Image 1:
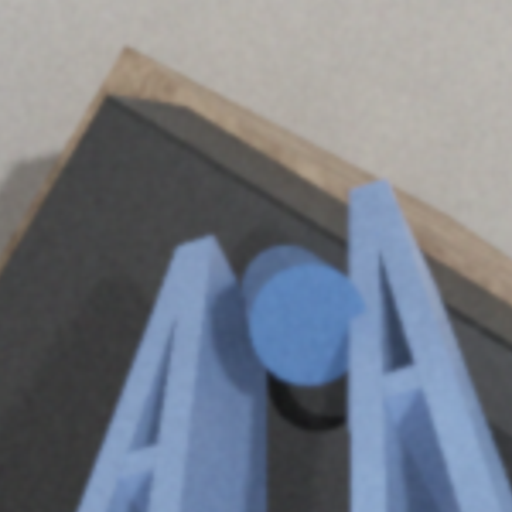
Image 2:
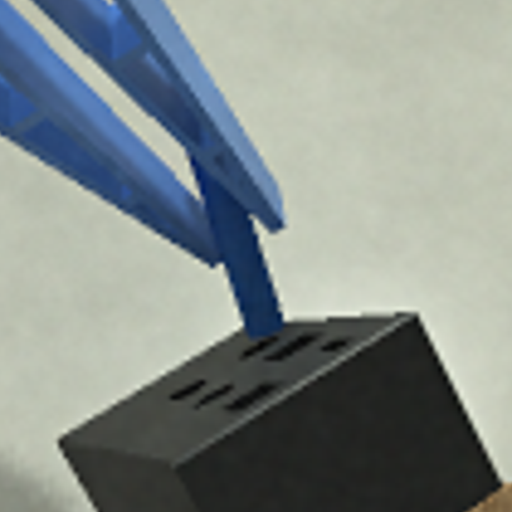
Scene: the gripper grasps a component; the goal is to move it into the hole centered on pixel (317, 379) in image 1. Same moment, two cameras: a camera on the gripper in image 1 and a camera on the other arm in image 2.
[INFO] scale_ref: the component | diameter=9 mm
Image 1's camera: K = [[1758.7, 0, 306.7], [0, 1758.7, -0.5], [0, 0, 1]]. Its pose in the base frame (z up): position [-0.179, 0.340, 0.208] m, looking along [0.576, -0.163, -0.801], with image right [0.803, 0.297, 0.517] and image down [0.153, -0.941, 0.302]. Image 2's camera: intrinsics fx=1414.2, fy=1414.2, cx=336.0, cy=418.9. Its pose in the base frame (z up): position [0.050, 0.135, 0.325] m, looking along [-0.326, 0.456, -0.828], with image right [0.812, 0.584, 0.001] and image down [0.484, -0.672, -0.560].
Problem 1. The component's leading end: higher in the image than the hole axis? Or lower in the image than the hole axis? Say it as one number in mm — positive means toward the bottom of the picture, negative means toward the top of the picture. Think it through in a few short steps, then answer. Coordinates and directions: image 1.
Leading end at (286, 290), hole at (317, 379)
Gap along the axis ≈ 1.0 mm
Pushed straight in, it lands at (288, 290)
Its miss has a component of 89.0 px toward the top of the picture
Scale that way ≈ 10.09 px/mm
Offset = 89.0 / 10.09 = 8.8 mm
Answer: -8.8

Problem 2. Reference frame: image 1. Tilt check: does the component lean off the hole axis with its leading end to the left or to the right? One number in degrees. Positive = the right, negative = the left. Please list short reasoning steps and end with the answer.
Leading end at (286, 290)
30 mm back along its center line: (301, 312)
If it were straight, that would be at (228, 315)
The difference has a component of 70.9 px to the right
At about 11.82 px/mm, that's 70.9 / 11.82 = 6.0 mm
Its back end leans asin(6.0 / 30) = 12° that way, so its leading end points to the left
Answer: -12
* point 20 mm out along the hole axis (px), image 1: (284, 406)
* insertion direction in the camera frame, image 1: [0.15, 0.09, 0.98]
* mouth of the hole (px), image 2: (258, 347)
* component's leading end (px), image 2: (266, 330)
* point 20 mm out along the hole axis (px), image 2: (215, 266)
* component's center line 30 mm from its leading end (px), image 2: (225, 203)
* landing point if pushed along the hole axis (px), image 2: (268, 334)

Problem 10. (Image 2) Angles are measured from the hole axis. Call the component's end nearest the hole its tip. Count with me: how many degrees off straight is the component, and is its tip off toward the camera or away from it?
7 degrees, away from the camera.

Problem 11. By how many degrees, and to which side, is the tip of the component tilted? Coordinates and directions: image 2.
9° to the left
